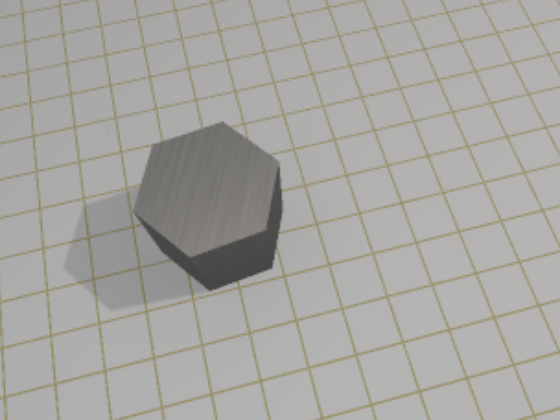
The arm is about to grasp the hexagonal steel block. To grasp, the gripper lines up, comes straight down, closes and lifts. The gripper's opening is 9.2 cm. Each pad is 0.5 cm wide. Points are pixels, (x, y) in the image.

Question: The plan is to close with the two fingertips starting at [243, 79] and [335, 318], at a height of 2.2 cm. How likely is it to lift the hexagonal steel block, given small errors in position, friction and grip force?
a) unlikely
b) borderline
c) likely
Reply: a
